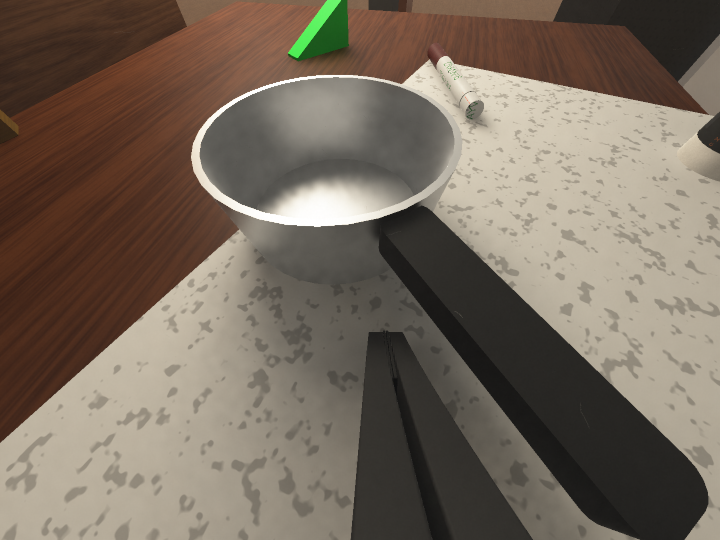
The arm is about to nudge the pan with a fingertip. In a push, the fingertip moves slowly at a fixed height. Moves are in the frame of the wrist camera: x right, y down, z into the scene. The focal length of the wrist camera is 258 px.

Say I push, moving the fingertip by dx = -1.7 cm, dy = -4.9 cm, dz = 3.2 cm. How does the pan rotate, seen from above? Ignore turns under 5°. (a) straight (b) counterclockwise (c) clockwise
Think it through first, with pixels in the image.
The push goes from (385, 341) to (349, 237).
In the image, it goes mostly up.
The center of mass is at (340, 192). Projected to the push's height, it's at (341, 203).
The push's line passes through the center of mass.
Pushing up, through the center of mass, slides it with almost no turn.
Answer: a
